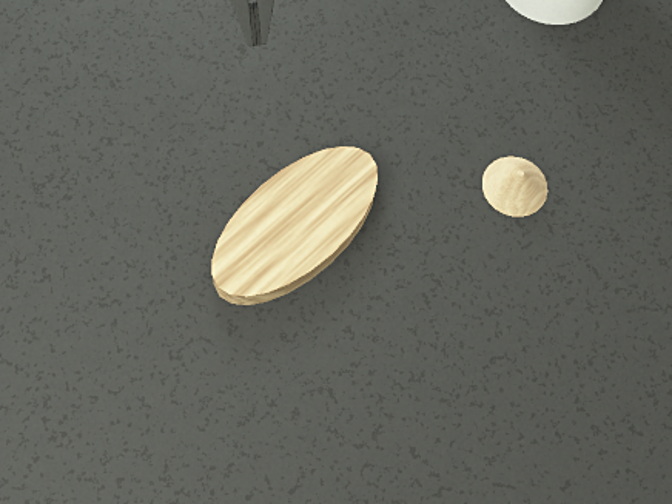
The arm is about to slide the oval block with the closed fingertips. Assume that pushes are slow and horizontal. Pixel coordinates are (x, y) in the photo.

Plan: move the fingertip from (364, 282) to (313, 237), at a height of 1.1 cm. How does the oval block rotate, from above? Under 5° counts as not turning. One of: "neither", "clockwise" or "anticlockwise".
neither
